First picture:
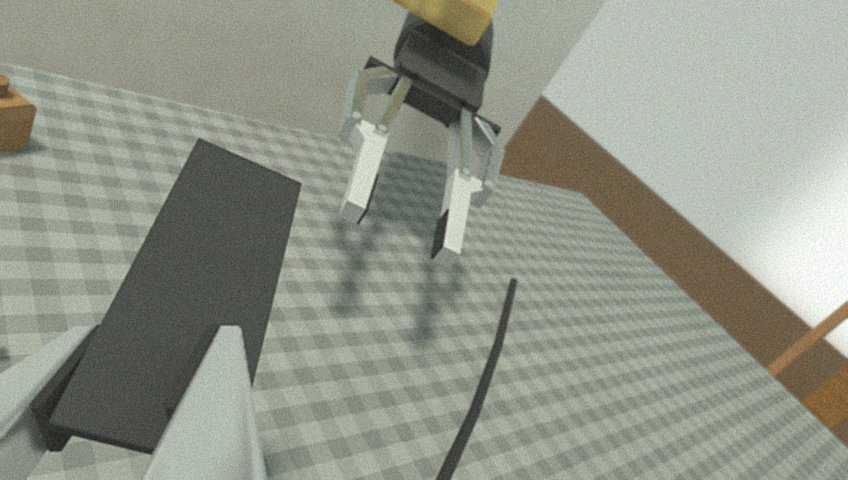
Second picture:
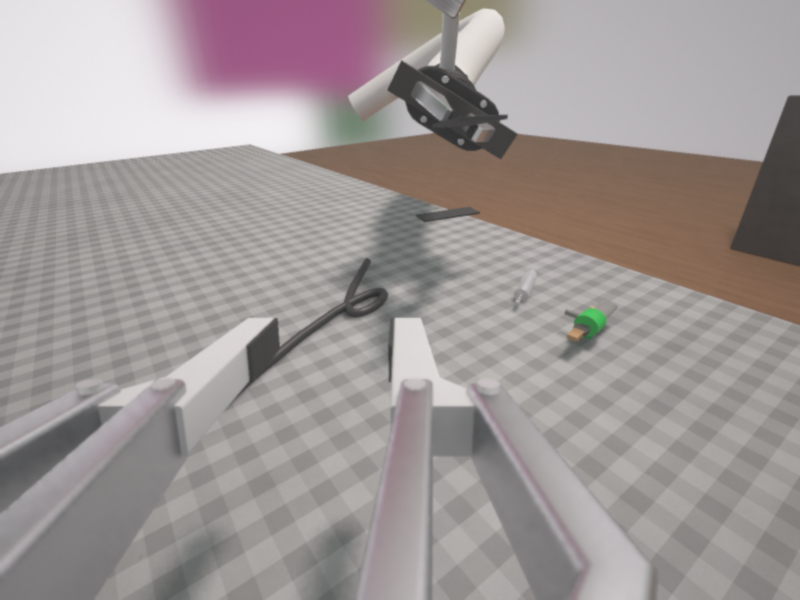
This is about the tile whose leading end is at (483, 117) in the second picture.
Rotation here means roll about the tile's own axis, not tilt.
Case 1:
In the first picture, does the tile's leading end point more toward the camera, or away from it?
Away
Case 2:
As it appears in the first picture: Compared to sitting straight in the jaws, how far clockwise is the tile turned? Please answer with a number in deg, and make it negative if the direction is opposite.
30.9
